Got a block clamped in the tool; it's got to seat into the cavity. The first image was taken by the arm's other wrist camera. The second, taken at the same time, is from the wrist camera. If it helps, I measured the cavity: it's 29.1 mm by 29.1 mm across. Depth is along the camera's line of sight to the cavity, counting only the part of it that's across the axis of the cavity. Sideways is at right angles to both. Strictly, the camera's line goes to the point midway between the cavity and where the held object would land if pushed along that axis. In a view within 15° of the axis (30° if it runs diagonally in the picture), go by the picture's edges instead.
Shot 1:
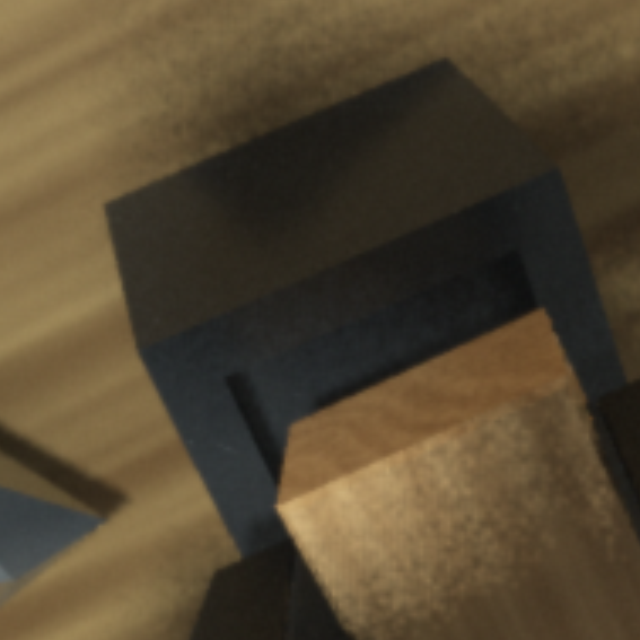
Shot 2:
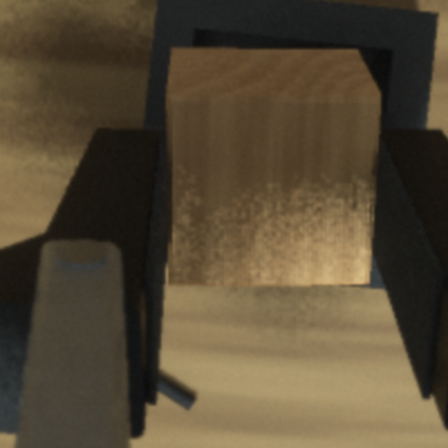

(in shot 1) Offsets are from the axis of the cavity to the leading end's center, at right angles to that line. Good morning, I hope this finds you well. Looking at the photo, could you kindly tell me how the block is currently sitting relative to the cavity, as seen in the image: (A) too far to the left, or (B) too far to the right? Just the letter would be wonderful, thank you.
B

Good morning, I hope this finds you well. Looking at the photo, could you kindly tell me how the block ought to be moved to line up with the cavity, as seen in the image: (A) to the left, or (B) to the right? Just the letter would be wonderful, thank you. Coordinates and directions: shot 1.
A

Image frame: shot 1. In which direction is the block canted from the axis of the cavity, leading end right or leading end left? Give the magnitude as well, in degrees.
Right, 8 degrees

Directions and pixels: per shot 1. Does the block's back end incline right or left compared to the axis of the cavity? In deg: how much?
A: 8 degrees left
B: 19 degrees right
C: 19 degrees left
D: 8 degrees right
A

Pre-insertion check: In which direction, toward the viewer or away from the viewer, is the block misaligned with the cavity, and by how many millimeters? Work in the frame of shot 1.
Away from the viewer, 1.2 mm

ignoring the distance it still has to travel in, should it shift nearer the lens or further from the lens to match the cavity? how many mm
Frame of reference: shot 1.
nearer the lens, 1.2 mm

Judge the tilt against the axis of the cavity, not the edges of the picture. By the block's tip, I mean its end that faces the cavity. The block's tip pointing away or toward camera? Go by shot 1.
away

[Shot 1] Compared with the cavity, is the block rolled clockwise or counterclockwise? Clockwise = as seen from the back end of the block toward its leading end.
Counterclockwise

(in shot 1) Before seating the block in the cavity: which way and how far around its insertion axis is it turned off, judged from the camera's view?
counterclockwise 5°

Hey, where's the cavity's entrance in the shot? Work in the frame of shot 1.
(422, 437)

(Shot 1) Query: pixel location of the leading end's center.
(474, 482)

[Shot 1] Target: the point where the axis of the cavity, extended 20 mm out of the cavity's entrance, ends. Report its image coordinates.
(487, 553)

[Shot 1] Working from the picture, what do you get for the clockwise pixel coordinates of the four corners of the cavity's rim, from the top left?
(224, 378), (518, 248), (599, 488), (335, 608)

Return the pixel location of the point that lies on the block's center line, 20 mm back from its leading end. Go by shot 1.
(489, 572)

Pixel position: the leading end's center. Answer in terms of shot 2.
(262, 134)

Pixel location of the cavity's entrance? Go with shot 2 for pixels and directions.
(282, 138)

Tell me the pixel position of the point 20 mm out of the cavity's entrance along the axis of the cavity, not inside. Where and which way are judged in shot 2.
(272, 150)

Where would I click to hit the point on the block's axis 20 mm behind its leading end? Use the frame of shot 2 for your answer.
(271, 193)

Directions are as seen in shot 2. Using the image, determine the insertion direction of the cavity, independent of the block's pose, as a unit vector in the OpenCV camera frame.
[0.10, 0.09, 0.99]

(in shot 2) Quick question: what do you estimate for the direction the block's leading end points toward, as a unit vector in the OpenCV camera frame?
[-0.04, -0.20, 0.98]

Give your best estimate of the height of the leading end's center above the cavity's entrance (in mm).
8.6 mm

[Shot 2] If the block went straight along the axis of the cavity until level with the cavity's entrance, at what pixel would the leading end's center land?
(267, 130)

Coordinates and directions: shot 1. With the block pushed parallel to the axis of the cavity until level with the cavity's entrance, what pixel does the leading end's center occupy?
(447, 435)

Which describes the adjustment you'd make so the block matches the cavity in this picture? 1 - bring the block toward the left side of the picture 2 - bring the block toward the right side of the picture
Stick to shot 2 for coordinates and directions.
2

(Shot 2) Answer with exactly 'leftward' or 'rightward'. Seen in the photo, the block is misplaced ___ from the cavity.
leftward

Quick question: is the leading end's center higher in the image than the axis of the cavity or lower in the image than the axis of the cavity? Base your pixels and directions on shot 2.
Higher
